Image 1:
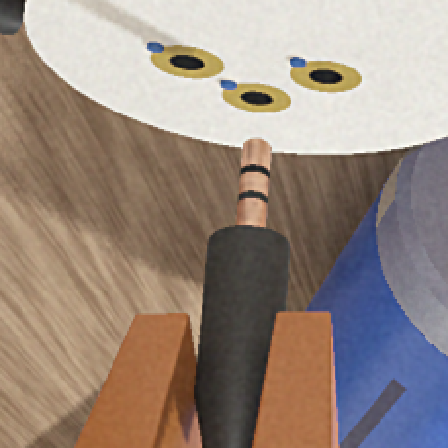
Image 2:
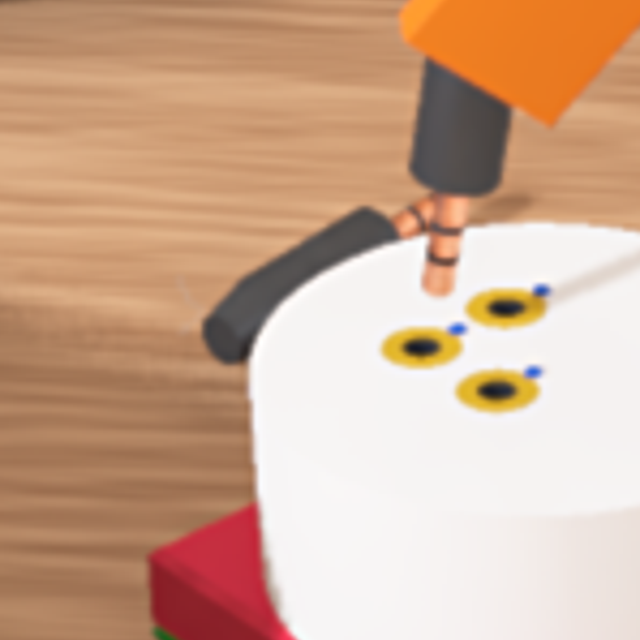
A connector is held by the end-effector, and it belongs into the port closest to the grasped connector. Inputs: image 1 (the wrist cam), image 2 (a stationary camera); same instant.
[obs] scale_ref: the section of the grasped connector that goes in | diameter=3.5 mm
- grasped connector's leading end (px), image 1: (257,142)
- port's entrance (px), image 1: (256,98)
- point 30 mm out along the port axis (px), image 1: (233,332)
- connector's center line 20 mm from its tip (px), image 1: (245,291)
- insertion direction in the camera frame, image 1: [0.03, -0.94, 0.34]
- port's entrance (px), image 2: (421,347)
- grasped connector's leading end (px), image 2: (436,292)
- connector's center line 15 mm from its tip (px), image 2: (456,164)
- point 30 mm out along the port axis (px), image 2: (407,84)
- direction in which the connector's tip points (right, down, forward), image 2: [-0.08, 0.91, 0.40]
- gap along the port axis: 7 mm
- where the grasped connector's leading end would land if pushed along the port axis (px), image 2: (439,351)
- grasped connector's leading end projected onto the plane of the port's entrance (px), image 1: (262,92)
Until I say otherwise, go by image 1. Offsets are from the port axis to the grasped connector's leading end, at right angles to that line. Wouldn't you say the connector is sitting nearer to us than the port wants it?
Yes
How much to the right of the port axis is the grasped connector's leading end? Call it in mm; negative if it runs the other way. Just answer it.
+1
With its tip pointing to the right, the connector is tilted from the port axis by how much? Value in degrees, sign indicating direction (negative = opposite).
-1
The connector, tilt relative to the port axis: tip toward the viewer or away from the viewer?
away
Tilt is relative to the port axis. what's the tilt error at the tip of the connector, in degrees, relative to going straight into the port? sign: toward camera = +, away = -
-10°
